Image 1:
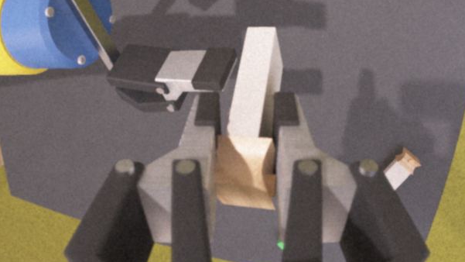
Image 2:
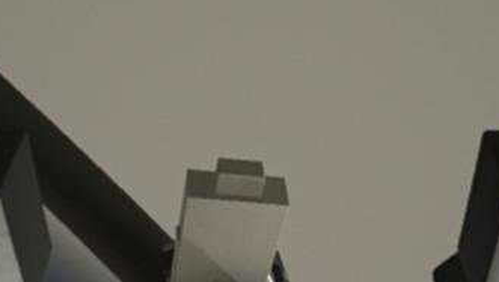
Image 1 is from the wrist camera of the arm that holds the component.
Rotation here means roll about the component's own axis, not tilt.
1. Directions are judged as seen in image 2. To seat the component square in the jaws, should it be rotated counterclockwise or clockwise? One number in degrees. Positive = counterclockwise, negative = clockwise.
+11
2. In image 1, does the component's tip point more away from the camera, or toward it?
away
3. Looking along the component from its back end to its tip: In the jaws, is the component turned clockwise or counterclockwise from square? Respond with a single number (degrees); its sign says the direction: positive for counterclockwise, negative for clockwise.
+11
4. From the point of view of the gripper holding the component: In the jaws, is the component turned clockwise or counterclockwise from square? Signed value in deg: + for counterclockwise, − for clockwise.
+11
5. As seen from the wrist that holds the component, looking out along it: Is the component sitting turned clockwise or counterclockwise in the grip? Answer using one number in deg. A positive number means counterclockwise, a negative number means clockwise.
+11
